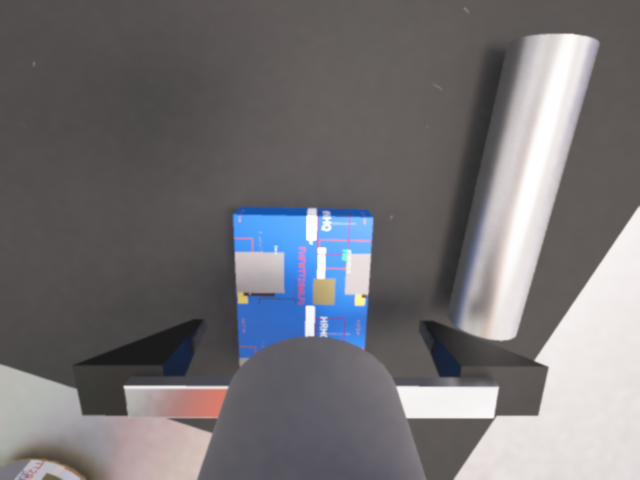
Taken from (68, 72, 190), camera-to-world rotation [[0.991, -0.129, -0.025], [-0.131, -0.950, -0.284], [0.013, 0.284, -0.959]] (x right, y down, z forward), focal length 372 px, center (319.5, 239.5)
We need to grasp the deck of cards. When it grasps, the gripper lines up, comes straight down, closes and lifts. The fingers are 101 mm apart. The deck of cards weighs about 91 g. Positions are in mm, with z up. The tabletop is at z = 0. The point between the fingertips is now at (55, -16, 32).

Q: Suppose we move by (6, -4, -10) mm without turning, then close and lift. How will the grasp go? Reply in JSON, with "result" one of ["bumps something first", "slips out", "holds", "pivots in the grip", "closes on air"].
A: {"result": "closes on air"}

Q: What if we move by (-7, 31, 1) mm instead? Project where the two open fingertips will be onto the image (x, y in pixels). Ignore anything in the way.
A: (175, 266) and (400, 267)
